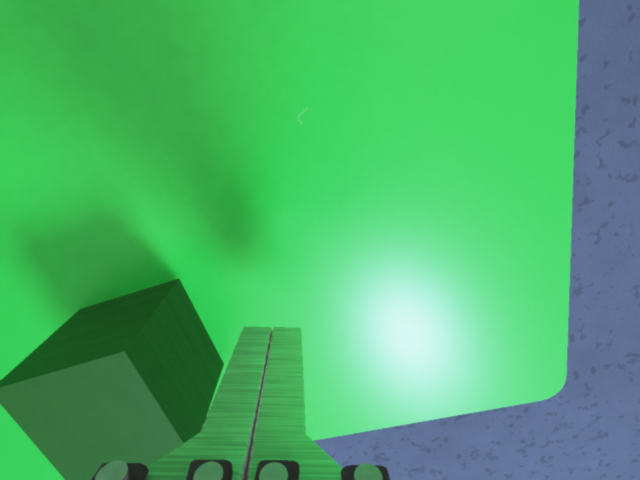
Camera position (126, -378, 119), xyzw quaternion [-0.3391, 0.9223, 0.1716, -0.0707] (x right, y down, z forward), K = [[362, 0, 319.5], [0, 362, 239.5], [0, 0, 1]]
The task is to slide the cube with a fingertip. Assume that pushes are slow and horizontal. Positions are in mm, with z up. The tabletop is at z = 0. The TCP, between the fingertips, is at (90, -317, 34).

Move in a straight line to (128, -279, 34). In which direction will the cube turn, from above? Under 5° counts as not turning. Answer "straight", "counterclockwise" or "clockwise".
counterclockwise

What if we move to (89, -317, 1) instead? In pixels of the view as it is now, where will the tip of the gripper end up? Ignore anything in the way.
(283, 301)

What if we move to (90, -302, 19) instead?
(251, 356)

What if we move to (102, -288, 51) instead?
(159, 448)

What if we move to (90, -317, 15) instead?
(279, 321)

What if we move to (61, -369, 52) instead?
(509, 333)
